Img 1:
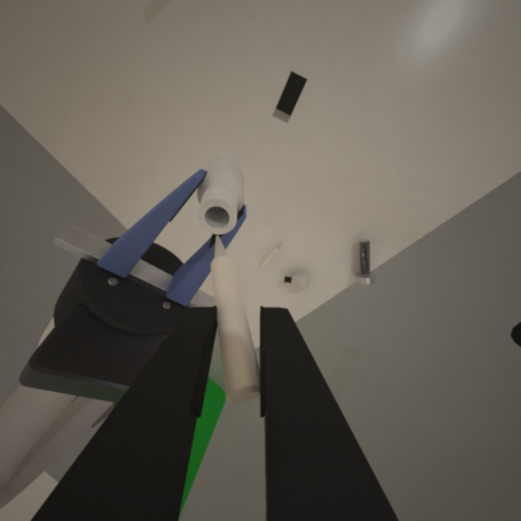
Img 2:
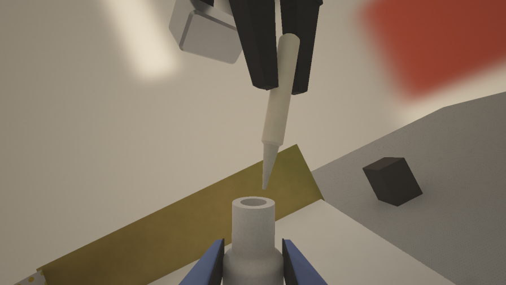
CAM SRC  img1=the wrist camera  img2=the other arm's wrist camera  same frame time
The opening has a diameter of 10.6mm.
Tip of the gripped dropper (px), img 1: (217, 236)
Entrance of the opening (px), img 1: (217, 217)
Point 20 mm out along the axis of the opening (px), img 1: (212, 244)
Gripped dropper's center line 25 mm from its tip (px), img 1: (224, 278)
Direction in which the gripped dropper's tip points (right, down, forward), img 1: [-0.25, -0.66, 0.71]
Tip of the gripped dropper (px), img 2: (263, 189)
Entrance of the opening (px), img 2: (253, 202)
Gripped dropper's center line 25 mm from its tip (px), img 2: (274, 125)
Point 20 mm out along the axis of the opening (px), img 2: (253, 152)
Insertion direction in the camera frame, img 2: [-0.01, 1.00, -0.02]
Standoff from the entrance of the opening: 6 mm
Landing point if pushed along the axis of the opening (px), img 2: (263, 205)
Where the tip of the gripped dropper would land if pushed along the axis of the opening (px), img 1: (218, 229)
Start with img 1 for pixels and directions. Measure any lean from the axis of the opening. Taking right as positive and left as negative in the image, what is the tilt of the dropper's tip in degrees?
-11°
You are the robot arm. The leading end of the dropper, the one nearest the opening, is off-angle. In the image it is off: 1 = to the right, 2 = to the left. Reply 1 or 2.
2
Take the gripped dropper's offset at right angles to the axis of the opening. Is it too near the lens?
No
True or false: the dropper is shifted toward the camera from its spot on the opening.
False
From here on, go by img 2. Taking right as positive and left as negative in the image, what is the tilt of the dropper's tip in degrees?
-10°
